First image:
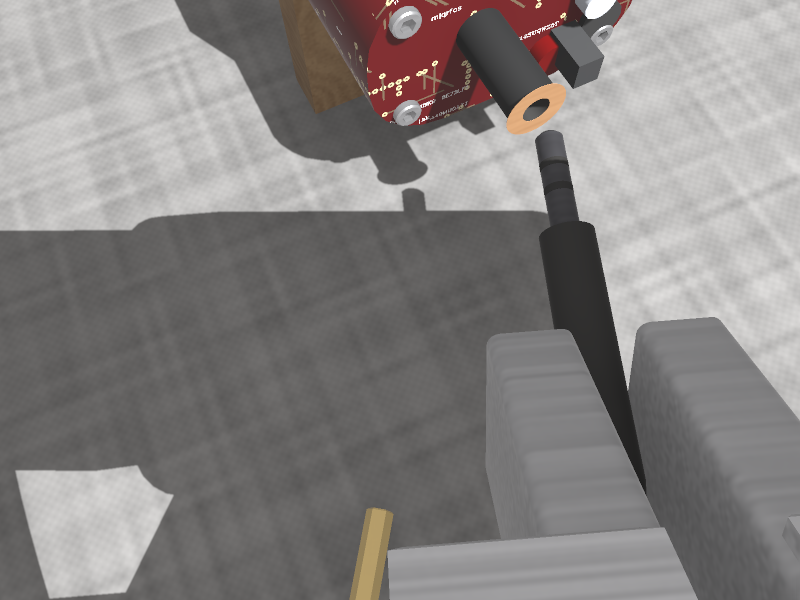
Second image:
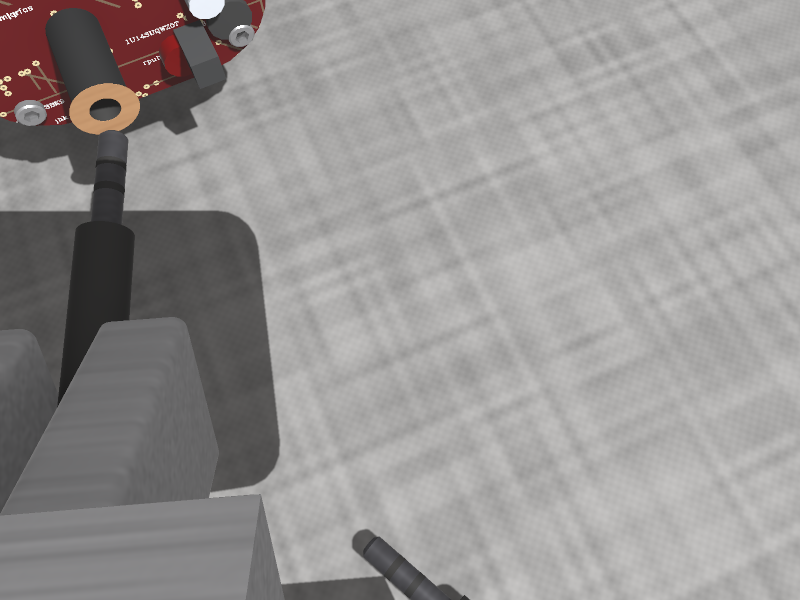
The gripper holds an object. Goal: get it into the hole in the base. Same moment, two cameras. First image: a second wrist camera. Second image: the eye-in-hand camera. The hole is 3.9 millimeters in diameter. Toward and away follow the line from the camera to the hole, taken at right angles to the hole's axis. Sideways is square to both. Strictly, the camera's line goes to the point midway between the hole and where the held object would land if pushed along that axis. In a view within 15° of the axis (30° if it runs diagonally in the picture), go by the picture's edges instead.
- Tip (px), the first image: [548, 135]
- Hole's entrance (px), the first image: [536, 109]
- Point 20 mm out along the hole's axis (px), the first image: [623, 232]
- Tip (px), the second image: [113, 135]
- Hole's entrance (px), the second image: [105, 109]
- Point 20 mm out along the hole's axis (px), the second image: [154, 232]
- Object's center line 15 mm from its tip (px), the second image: [104, 241]
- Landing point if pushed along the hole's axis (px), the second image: [105, 114]
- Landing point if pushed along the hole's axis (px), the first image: [533, 114]
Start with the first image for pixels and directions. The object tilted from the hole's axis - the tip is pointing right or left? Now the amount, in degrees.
20.0° right
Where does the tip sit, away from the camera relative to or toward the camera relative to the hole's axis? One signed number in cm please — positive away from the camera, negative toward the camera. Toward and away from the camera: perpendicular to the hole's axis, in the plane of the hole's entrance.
+0.1
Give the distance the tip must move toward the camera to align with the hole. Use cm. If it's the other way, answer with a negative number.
+0.1
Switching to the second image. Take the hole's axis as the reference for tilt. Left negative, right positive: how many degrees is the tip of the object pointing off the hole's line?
21.3°
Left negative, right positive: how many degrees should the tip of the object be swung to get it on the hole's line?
-21.3°
